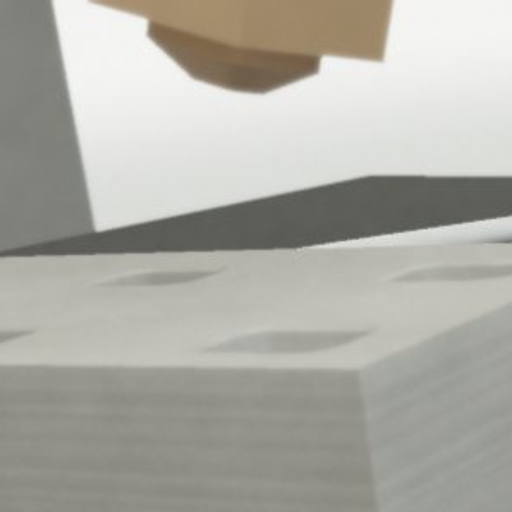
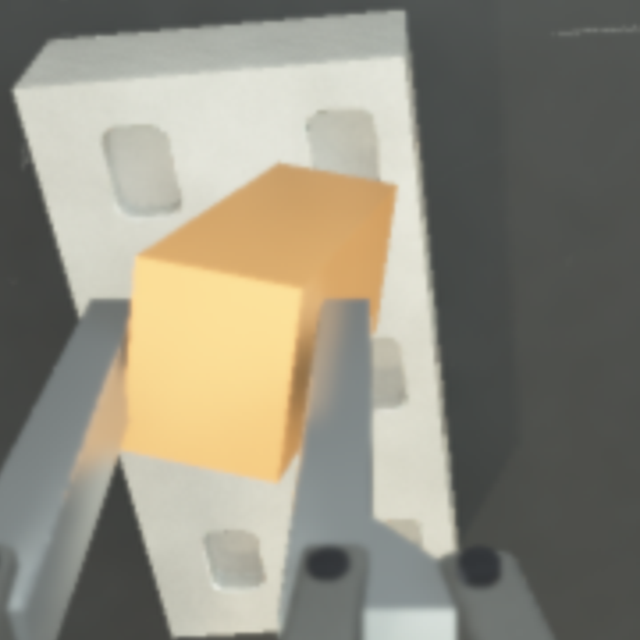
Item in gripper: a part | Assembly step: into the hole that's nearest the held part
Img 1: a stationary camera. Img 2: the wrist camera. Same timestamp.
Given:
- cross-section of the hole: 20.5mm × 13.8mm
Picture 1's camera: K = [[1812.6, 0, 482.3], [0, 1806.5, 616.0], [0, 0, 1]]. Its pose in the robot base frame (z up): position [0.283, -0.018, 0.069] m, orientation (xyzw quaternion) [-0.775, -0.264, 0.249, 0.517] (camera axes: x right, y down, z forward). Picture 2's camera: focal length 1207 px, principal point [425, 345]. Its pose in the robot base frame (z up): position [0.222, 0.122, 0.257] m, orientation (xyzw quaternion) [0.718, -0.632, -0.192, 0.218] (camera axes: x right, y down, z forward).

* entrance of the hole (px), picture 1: [284, 338]
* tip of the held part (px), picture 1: [227, 87]
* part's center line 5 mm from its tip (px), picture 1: [233, 43]
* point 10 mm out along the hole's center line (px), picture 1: [271, 256]
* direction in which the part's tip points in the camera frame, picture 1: [-0.19, 0.92, 0.35]
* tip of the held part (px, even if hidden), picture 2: [336, 239]
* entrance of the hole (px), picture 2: [343, 157]
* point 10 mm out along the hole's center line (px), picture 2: [340, 179]
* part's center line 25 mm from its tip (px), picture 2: [302, 274]
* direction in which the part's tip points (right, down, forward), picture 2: [0.16, -0.32, 0.93]
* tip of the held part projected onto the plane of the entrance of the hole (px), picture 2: [345, 169]
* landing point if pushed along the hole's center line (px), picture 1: [267, 338]
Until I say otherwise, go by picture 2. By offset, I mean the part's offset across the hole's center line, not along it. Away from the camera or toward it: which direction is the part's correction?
Toward the camera.
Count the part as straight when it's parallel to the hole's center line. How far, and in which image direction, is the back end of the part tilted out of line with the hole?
11° to the left
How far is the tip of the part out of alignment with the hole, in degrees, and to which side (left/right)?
11 degrees, right
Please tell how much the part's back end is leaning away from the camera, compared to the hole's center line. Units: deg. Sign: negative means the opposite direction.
-13
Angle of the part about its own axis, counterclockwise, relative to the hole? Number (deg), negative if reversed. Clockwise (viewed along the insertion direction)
-13
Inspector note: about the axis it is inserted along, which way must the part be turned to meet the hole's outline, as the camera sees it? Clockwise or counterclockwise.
counterclockwise
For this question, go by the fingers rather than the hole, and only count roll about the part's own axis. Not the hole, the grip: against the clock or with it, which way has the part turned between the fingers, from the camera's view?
with
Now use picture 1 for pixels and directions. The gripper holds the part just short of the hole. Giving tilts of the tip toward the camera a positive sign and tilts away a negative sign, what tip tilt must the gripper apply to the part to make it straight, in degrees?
+3°
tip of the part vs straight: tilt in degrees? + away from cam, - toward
+3°
